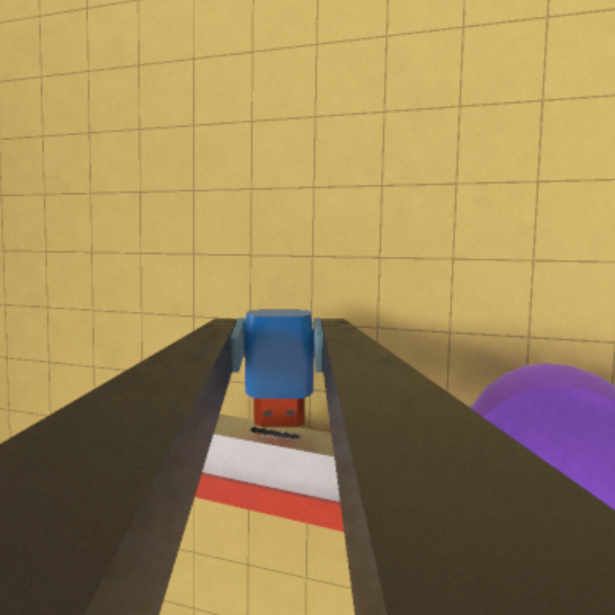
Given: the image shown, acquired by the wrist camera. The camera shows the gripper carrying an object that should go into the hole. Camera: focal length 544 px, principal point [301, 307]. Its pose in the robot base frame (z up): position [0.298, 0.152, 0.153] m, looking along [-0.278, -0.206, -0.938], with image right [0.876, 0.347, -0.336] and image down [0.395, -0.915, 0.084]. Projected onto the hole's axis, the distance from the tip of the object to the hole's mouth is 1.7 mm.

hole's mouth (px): [273, 433]
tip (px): [279, 424]
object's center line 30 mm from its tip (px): [278, 317]
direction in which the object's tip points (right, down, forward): [0.00, 0.98, 0.22]
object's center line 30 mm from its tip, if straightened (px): [285, 315]
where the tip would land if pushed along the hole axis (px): [279, 430]
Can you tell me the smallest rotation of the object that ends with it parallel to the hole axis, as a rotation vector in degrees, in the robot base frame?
[-7, -2, -1]
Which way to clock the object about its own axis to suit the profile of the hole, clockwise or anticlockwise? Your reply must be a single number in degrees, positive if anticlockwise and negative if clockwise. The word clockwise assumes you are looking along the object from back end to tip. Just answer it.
-20.4
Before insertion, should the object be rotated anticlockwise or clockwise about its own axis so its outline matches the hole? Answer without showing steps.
clockwise
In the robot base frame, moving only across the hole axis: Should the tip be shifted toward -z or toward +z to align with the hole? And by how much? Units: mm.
+z, 3 mm
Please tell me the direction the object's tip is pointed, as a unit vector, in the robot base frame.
[0.32, -0.94, -0.12]
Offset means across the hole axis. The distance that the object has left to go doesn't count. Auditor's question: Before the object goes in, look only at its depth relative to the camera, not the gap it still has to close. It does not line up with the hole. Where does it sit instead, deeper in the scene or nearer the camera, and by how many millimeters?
Deeper in the scene, 3 mm
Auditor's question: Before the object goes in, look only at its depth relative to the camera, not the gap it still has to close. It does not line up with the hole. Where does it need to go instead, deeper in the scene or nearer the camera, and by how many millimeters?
Nearer the camera, 3 mm
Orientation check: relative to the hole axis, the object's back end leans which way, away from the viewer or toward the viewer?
toward
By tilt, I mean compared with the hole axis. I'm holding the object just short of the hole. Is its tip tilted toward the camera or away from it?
Away from the camera.
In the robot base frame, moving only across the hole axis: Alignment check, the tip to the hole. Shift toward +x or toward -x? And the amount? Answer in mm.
0 mm
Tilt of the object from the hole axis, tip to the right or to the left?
right
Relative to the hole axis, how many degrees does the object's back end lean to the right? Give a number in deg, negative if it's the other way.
-3.2
